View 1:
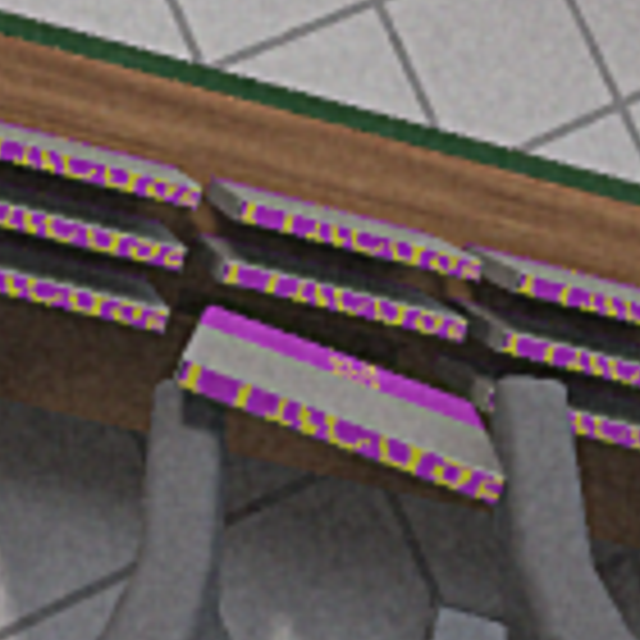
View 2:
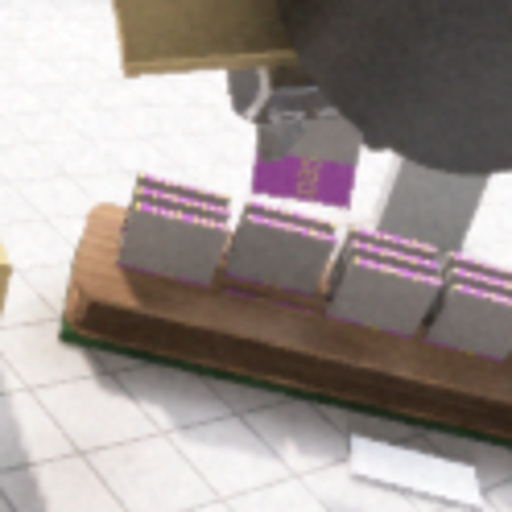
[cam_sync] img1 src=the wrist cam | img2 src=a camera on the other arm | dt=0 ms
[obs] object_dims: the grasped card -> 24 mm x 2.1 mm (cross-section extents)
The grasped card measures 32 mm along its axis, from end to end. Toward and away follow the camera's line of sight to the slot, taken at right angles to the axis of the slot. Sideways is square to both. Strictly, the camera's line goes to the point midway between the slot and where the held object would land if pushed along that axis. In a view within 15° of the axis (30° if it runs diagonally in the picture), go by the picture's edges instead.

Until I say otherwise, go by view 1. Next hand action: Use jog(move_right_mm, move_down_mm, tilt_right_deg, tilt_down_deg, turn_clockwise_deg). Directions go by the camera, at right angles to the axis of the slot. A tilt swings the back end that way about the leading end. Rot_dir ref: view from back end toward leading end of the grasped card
jog(1.8, 2.1, 11, 3, -5)
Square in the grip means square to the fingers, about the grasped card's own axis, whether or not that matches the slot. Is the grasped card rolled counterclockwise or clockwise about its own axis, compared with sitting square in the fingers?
Clockwise
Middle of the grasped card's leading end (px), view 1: [336, 365]
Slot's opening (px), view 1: [291, 327]
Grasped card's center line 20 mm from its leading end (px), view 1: [337, 403]
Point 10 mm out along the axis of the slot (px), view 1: [310, 344]
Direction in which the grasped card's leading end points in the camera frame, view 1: [0.00, 0.09, 1.00]
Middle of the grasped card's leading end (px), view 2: [299, 199]
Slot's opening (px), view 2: [267, 298]
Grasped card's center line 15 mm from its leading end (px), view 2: [307, 148]
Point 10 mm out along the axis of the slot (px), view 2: [280, 270]
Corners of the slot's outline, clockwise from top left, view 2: [221, 283], [313, 305], [313, 313], [221, 290]
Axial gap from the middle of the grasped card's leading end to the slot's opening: 31.5 mm
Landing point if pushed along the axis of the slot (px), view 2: [259, 291]
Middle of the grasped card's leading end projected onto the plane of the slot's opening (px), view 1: [274, 307]
